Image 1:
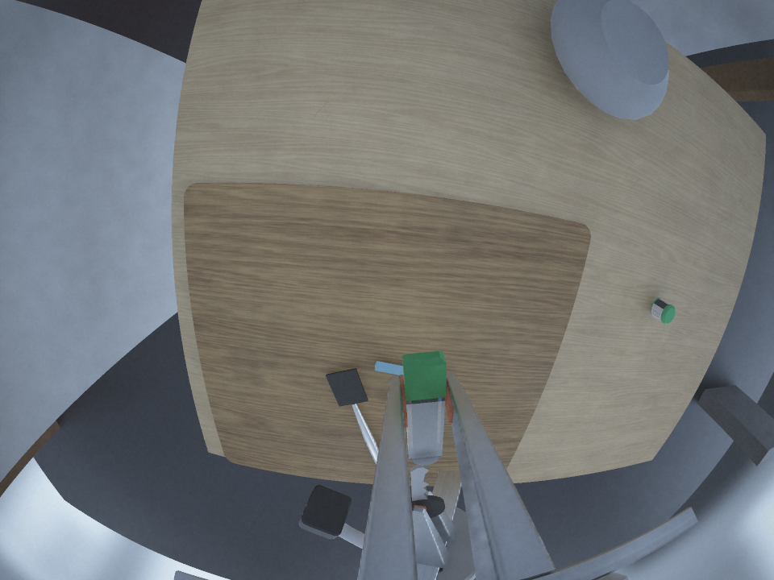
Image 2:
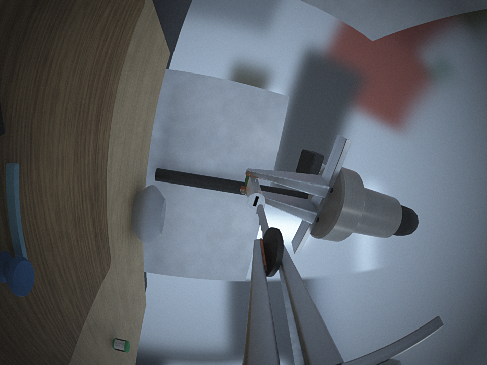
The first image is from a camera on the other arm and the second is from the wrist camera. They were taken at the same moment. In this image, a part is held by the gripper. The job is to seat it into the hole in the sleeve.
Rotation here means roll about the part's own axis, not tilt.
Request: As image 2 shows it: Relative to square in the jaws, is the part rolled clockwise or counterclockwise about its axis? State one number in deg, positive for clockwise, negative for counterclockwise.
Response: +21.3

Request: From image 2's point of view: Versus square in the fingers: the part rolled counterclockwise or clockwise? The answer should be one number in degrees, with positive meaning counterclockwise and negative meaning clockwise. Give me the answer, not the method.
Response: -21.3

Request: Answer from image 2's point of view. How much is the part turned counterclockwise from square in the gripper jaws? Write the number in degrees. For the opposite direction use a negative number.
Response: -21.3
